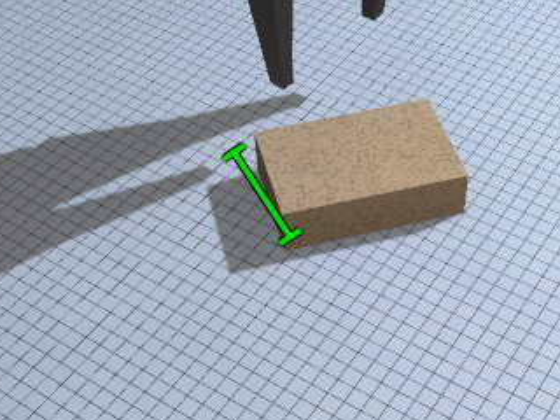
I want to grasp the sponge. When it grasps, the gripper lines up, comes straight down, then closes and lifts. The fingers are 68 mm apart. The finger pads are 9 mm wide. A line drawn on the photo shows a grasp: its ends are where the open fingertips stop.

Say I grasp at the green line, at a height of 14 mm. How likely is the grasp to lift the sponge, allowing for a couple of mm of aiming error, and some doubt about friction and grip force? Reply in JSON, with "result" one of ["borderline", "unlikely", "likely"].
{"result": "unlikely"}
